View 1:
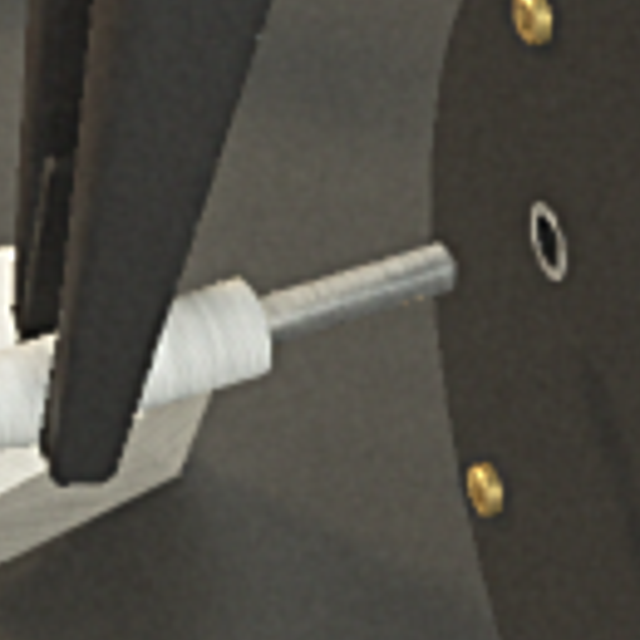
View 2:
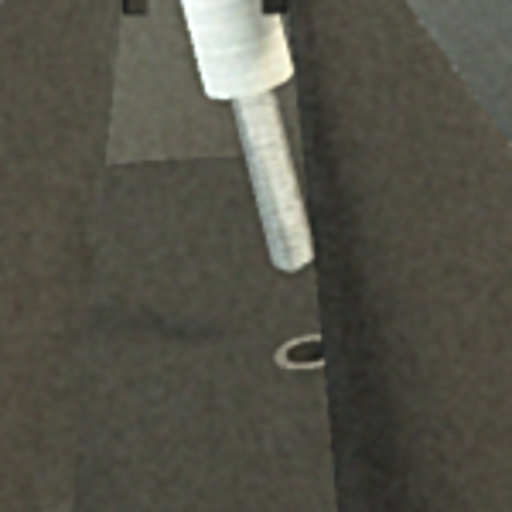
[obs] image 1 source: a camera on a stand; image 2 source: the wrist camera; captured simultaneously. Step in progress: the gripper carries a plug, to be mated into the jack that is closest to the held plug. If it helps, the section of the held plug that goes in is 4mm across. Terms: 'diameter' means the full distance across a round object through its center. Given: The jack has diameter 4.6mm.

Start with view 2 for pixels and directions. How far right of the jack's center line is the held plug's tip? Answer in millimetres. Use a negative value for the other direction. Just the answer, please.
0.2
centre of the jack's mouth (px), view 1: [548, 241]
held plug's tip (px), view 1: [449, 265]
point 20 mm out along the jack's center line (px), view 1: [324, 300]
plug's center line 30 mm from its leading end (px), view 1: [114, 367]
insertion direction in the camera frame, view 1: [0.94, -0.22, 0.28]
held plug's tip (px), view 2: [295, 263]
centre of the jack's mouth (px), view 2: [310, 351]
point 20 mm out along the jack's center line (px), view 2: [270, 150]
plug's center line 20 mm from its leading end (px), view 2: [243, 60]
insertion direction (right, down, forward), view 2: [0.19, 0.96, 0.21]
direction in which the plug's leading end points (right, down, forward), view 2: [0.24, 0.95, 0.20]
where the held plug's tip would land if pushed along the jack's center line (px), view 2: [312, 351]
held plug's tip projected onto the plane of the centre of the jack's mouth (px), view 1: [547, 240]
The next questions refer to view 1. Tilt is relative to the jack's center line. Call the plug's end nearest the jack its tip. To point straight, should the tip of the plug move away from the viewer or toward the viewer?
toward
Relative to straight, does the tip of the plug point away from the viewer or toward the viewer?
away
